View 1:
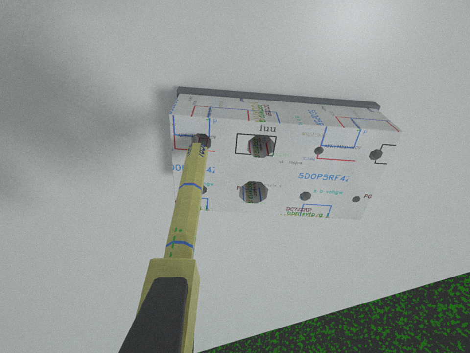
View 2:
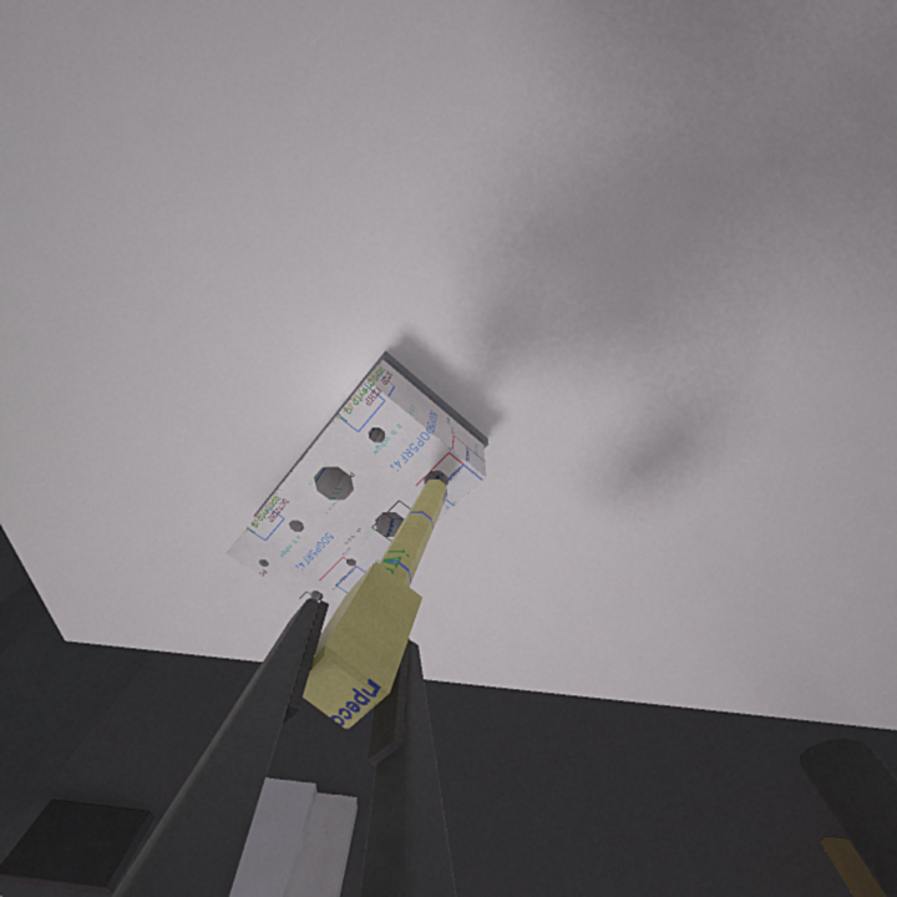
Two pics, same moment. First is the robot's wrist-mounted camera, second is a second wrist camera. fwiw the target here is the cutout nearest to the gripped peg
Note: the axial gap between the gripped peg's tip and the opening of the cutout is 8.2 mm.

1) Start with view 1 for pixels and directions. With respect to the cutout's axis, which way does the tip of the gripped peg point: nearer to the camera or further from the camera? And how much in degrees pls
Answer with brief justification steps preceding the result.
Tip at (197, 150)
50 mm back along its center line: (181, 241)
If it were straight, that would be at (180, 225)
The difference has a component of 17.9 px further from the camera
At about 2.0 px/mm, that's 17.9 / 2.0 = 9.0 mm
Its tail end leans asin(9.0 / 50) = 10° that way, so its tip points nearer to the camera
=> 10° nearer
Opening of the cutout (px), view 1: (201, 142)
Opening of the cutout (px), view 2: (435, 481)
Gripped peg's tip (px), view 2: (435, 490)
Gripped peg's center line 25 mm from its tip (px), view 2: (419, 522)
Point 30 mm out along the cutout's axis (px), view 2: (429, 526)
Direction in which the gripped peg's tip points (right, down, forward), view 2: [0.20, -0.32, 0.93]
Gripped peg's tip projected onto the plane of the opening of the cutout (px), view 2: (437, 479)
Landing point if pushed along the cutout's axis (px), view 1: (199, 142)
